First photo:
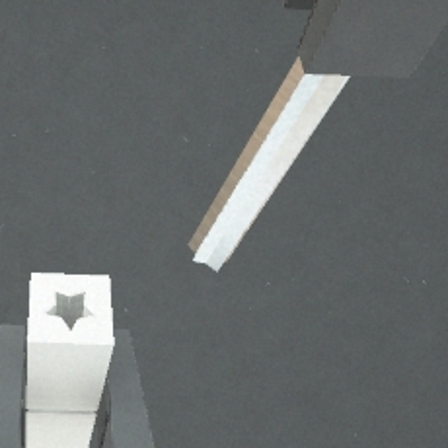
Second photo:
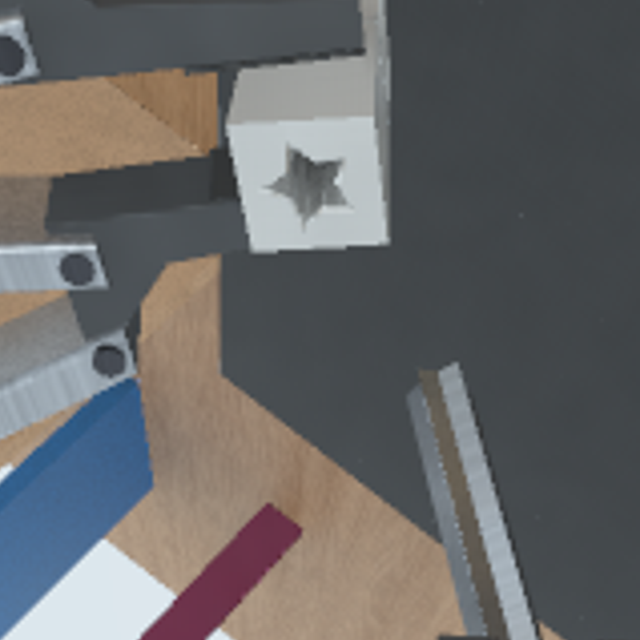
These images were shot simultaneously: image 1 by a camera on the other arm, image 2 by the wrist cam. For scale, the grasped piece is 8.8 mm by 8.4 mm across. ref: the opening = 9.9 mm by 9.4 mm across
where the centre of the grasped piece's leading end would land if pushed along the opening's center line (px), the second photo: (437, 375)
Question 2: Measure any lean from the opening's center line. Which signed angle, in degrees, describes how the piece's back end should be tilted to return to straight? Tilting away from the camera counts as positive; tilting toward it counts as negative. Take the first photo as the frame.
-13.5°
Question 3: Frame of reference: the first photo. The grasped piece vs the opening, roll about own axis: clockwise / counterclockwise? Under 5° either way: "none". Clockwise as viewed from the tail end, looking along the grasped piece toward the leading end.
counterclockwise
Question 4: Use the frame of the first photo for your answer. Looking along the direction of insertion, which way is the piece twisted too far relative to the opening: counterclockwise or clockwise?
counterclockwise
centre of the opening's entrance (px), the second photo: (310, 187)
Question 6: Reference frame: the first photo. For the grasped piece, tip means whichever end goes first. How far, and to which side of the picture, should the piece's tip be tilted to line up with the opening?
10.6° to the right
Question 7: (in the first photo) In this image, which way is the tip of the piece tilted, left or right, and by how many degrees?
Left, 10.6 degrees
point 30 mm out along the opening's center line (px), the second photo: (294, 334)
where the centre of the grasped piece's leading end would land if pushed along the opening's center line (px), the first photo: (204, 262)
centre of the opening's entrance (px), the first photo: (70, 307)
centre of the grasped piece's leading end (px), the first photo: (206, 256)
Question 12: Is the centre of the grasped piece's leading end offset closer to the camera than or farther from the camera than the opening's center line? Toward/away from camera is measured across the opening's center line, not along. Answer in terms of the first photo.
farther
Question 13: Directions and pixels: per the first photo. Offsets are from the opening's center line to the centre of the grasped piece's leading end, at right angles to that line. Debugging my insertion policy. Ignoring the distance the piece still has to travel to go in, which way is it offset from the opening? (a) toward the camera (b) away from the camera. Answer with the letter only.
b
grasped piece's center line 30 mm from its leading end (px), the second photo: (488, 572)
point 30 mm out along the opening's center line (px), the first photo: (84, 189)
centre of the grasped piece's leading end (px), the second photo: (437, 383)
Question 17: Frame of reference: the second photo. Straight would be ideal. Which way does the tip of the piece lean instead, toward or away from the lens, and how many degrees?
Toward the lens, 13.0°
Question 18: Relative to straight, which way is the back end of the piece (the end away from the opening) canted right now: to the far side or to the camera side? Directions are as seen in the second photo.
Far side
